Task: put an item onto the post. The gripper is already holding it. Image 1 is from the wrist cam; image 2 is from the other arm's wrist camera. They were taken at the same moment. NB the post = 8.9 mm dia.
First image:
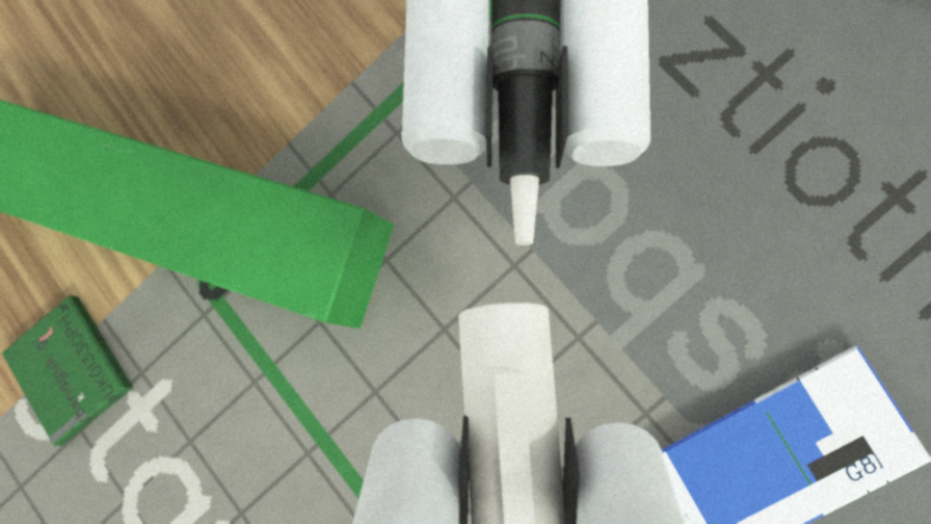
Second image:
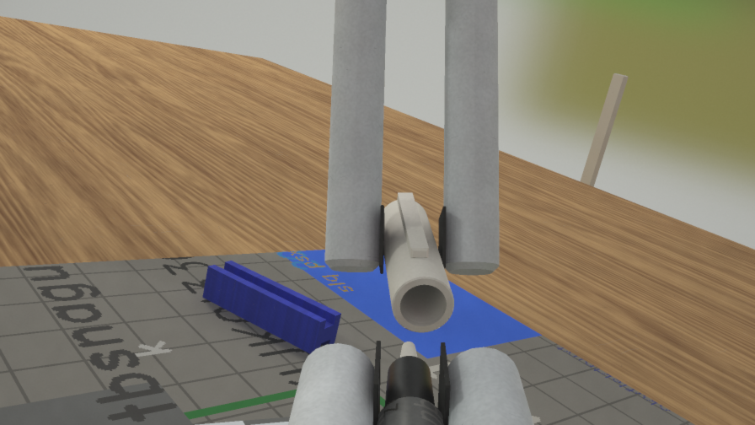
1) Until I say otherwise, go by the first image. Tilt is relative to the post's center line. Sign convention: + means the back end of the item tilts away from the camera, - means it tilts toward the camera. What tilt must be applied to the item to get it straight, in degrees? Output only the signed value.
+2
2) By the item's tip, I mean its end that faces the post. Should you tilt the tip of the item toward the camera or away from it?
toward
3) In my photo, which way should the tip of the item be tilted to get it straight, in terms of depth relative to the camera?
Toward the camera
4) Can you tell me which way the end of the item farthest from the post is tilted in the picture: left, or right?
Right
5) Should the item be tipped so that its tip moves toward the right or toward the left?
Its tip should move toward the right.
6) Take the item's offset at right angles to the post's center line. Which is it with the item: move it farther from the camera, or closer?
Move it farther from the camera, 3.9 mm.
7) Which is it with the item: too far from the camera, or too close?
Too close to the camera, 3.9 mm.
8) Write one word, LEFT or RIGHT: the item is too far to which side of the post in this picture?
LEFT
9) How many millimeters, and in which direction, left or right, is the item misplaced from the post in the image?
3.1 mm, left
